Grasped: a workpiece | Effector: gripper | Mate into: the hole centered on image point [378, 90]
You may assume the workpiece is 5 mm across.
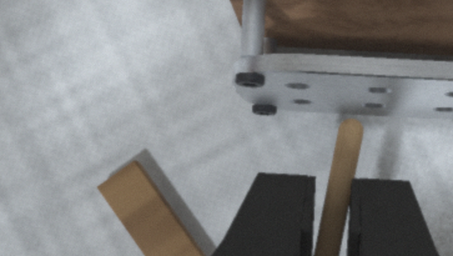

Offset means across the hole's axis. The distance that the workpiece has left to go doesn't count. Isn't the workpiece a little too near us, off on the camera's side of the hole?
Yes
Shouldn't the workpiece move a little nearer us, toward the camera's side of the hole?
No
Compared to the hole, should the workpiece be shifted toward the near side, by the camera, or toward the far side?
Toward the far side, 24.2 mm.
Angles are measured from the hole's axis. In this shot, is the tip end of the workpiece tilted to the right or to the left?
It's tilted to the right.
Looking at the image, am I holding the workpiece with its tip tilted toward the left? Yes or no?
No
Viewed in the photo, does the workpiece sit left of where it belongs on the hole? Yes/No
Yes
